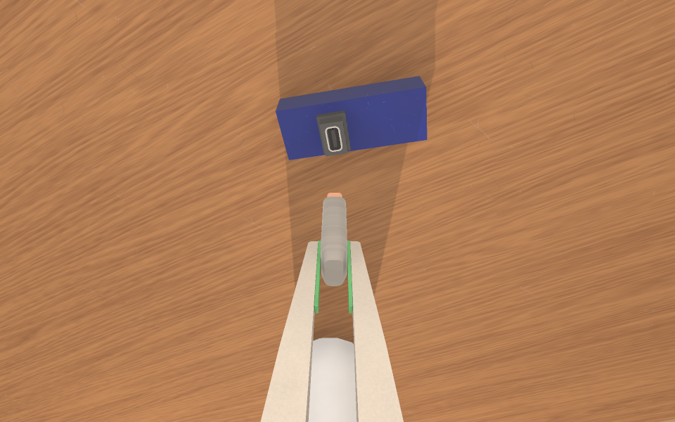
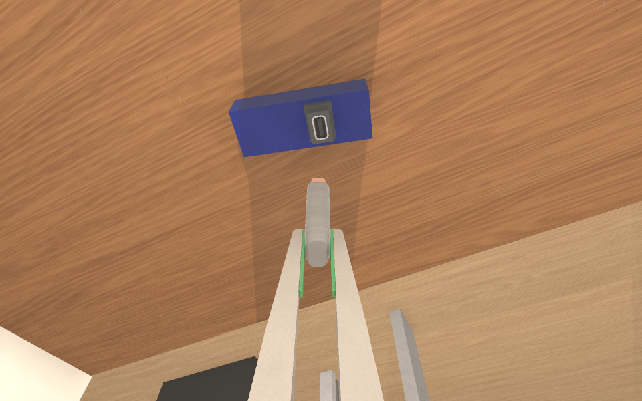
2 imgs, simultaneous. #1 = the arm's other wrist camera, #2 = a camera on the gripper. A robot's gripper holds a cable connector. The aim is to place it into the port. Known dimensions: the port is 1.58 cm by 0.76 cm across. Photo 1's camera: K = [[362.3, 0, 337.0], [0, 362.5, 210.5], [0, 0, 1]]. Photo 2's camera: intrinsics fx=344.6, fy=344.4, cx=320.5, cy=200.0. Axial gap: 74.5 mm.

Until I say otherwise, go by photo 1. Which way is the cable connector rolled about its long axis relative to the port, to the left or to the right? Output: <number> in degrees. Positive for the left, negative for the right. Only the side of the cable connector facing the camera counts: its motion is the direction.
-9
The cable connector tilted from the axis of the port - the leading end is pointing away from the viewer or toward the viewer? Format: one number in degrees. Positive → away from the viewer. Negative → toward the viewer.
0
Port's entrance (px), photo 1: [333, 139]
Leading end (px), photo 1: [334, 205]
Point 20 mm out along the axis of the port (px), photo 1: [333, 153]
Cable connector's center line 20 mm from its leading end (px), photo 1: [334, 231]
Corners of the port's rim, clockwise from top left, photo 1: [326, 129], [337, 127], [341, 149], [330, 150]
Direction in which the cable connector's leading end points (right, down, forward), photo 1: [0.00, -0.60, 0.80]
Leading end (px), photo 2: [318, 190]
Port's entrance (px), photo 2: [320, 127]
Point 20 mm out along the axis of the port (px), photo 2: [320, 141]
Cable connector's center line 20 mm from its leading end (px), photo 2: [318, 214]
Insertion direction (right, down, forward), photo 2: [0.00, -0.60, 0.80]
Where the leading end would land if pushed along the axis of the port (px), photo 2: [319, 128]
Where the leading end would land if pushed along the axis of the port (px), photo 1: [335, 139]
